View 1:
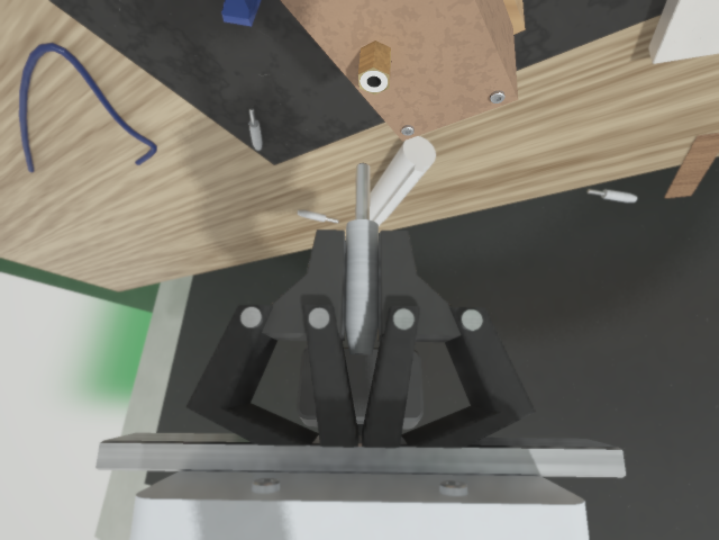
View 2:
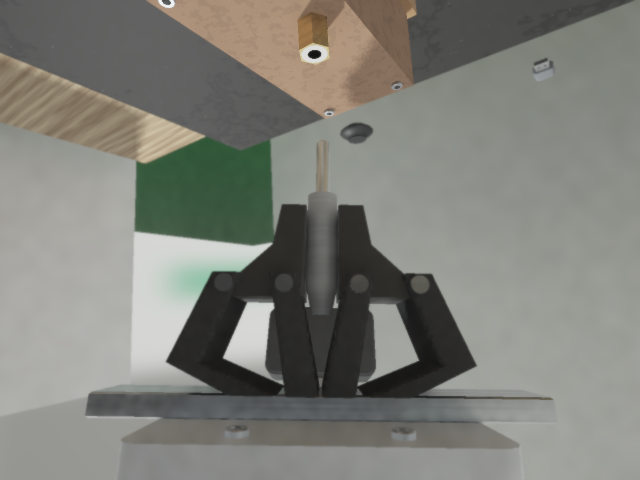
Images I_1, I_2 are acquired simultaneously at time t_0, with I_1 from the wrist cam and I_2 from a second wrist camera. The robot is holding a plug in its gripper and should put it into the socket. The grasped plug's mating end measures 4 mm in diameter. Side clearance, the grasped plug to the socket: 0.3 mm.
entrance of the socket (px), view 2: (314, 54)
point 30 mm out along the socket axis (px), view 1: (366, 164)
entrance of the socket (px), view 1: (373, 81)
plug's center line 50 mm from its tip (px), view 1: (361, 345)
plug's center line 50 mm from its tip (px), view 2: (321, 306)
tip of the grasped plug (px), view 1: (363, 165)
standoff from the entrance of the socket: 30 mm
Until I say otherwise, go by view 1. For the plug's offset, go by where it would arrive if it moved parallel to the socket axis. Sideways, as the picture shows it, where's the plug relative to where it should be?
Too far left
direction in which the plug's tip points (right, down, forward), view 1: [0.01, -0.97, 0.26]
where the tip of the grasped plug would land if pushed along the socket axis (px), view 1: (370, 82)
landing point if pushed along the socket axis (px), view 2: (317, 53)
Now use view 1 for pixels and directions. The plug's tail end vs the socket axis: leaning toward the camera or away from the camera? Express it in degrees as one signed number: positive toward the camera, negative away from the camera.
-6
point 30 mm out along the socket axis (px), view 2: (319, 142)
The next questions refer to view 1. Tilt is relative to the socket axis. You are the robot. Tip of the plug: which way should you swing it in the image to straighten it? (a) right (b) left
a
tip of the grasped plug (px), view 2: (323, 142)
